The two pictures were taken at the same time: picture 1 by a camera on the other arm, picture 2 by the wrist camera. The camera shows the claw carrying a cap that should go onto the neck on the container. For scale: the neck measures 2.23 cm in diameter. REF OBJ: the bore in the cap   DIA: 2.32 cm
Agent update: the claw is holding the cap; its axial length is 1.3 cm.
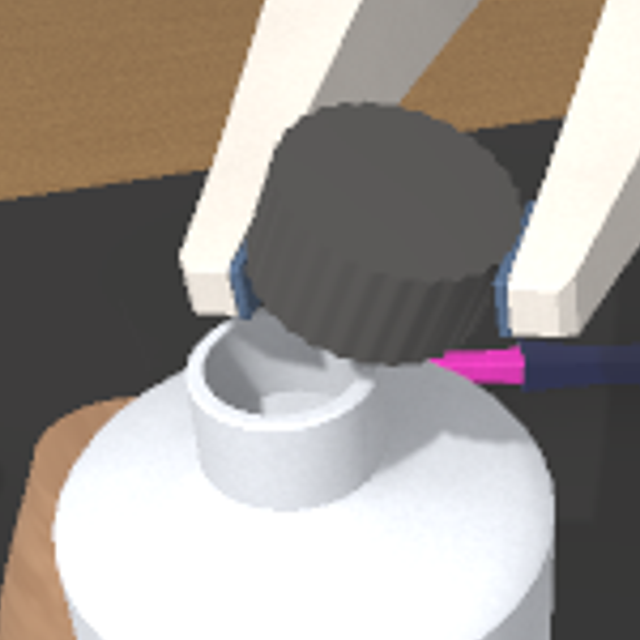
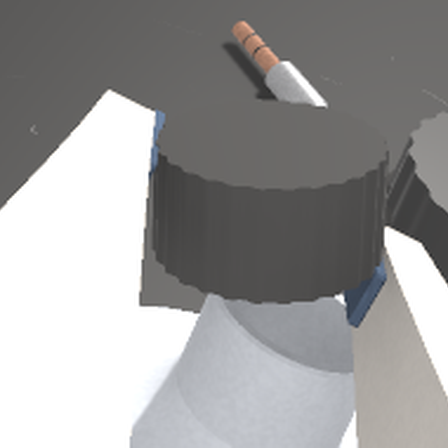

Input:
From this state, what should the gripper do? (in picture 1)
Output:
Tilt the cap's back end 19° to the left and 9° away from the viewer, pivoting on its leading end. Move the cap 9.8 mm to the left and 2.1 mm toward the viewer. Then slide it straight on.
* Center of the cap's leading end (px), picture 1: (363, 274)
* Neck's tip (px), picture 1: (282, 362)
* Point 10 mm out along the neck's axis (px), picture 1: (274, 292)
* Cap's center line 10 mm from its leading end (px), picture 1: (390, 207)
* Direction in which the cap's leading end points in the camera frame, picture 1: [-0.17, 0.60, 0.78]
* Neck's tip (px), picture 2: (298, 313)
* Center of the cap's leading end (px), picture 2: (267, 244)
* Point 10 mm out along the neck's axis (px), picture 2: (330, 244)
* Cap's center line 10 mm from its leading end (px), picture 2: (271, 163)
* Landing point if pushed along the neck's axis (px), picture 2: (236, 315)
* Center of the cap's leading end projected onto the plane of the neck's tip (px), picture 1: (367, 342)
